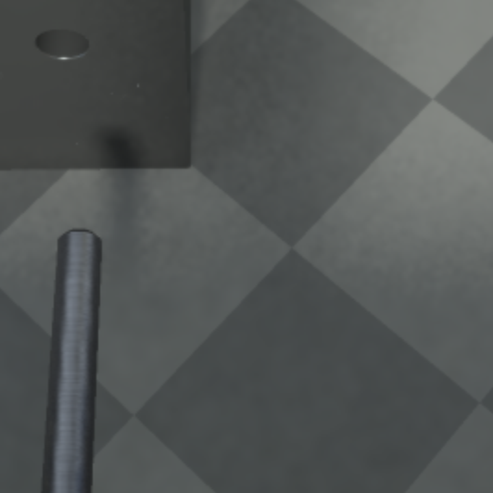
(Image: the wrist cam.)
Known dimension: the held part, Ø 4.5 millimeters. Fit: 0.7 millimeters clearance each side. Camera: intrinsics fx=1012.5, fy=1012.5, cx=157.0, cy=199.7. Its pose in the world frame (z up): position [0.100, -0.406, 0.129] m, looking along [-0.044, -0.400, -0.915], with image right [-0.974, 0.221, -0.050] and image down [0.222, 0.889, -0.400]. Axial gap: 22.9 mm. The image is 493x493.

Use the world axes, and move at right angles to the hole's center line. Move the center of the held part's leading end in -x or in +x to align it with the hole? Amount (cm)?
+x, 0.29 cm
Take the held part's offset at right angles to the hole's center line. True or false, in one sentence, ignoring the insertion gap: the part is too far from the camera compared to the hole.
False, it is not too far from the camera.
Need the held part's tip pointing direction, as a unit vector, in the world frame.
[-0.23, -0.97, -0.10]
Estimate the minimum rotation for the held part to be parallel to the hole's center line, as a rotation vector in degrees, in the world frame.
[-6, 1, 0]
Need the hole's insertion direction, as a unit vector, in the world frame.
[-0.23, -0.97, 0.00]
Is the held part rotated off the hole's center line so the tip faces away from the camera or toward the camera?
Away
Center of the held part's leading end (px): (80, 235)
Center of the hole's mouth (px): (62, 44)
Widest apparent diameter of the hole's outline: 53 px
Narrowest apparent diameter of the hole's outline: 28 px
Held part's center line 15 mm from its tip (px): (72, 376)
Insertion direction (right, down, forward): [0.01, -0.92, 0.40]
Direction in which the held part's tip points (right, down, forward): [0.01, -0.87, 0.49]
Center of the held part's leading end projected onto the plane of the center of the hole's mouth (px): (89, 43)
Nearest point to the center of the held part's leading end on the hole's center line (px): (51, 236)
